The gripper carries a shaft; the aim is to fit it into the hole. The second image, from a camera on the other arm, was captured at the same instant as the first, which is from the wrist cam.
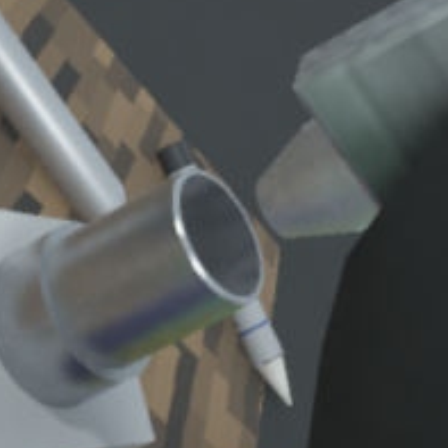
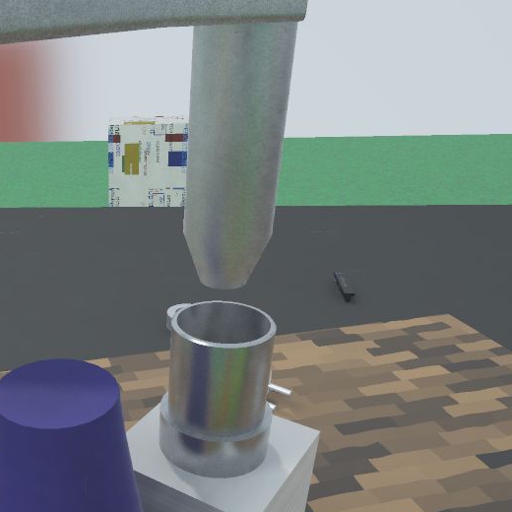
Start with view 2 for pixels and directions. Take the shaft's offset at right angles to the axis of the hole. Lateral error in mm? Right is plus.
-0.9 mm
